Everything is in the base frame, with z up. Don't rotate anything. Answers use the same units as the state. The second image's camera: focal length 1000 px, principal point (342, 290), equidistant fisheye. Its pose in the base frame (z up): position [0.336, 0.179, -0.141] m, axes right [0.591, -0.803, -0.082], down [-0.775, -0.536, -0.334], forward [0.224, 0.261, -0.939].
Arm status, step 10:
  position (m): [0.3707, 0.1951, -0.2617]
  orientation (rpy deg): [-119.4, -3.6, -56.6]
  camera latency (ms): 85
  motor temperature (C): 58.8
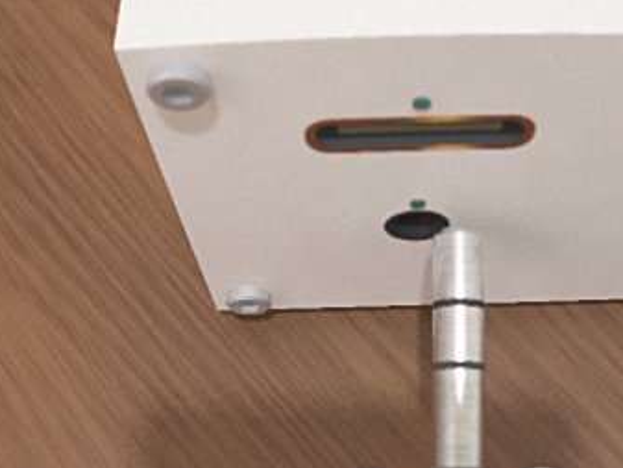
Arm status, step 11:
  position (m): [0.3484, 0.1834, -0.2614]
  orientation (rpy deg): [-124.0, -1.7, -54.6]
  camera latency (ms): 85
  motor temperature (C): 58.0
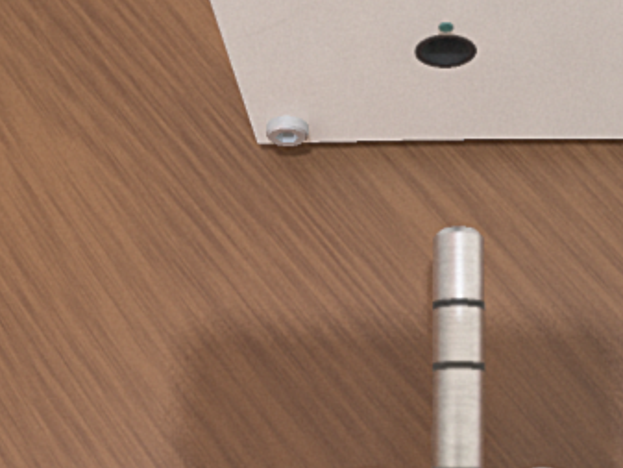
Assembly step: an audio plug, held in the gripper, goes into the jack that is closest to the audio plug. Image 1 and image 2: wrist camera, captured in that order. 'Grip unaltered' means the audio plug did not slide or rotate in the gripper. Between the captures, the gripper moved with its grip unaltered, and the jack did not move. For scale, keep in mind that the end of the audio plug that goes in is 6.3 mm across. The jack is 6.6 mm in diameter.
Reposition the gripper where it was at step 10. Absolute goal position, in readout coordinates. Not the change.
[0.3707, 0.1951, -0.2617]
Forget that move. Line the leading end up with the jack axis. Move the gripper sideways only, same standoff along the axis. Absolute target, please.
[0.3479, 0.1841, -0.2621]
